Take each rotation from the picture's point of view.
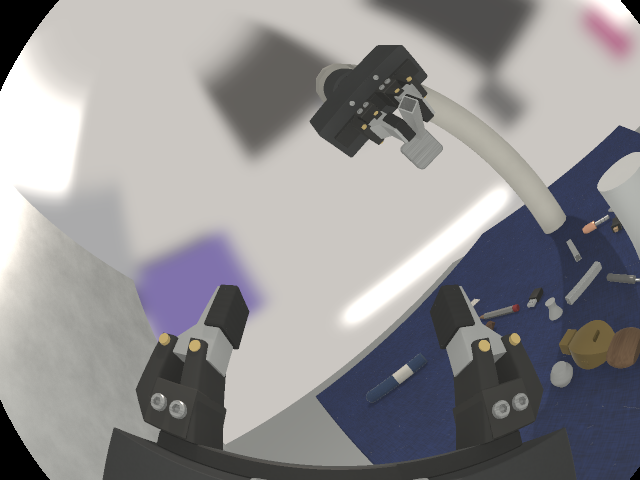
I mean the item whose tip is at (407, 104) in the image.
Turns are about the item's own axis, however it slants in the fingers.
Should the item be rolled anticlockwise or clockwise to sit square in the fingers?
clockwise
